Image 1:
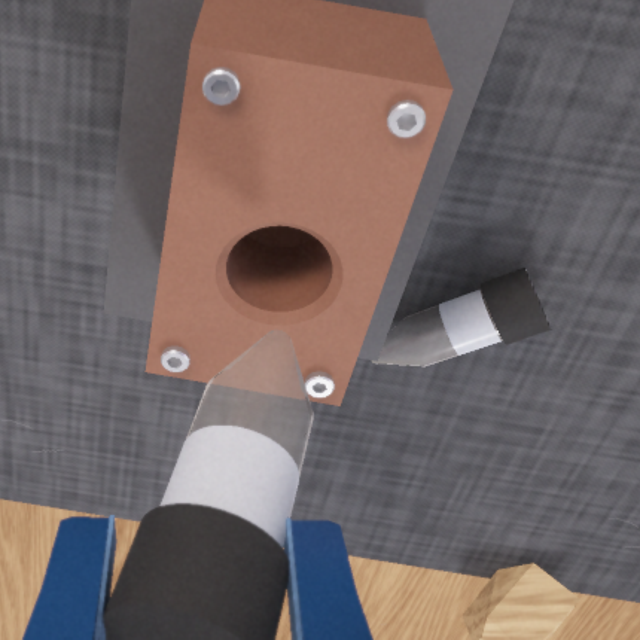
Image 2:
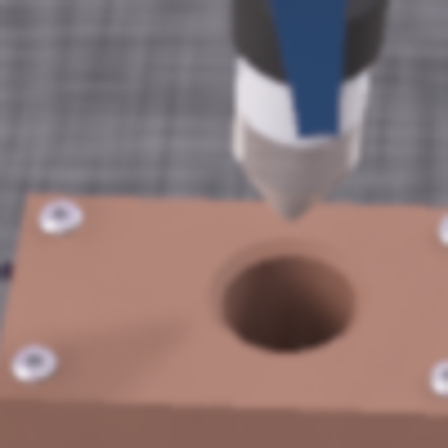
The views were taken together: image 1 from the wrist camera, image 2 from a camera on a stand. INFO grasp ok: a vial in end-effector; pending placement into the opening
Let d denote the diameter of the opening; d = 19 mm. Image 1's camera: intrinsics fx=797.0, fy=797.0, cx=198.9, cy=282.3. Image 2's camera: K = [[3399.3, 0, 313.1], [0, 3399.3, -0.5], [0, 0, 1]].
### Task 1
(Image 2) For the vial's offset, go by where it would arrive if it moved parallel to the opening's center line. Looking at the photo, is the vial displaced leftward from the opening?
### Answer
No

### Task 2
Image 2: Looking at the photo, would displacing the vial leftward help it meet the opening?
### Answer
Yes

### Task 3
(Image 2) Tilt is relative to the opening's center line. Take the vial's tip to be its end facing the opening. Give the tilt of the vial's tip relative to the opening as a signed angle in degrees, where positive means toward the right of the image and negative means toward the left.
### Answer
-4°

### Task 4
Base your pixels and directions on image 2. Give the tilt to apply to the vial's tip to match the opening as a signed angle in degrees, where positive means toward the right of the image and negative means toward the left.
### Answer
+4°

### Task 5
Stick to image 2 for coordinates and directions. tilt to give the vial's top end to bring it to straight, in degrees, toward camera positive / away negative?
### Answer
-10°
